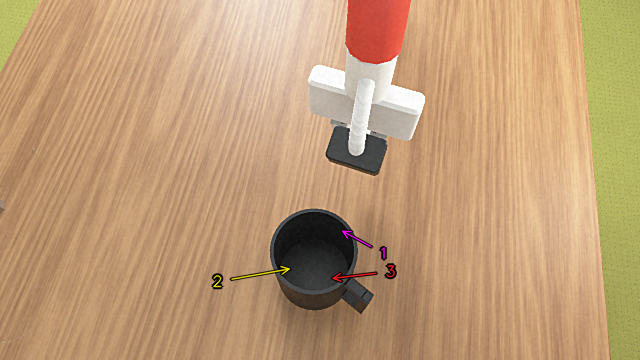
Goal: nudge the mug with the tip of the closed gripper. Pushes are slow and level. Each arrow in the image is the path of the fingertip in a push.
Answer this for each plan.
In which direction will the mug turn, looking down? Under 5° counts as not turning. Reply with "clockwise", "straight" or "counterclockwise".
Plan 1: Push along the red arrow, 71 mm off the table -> clockwise
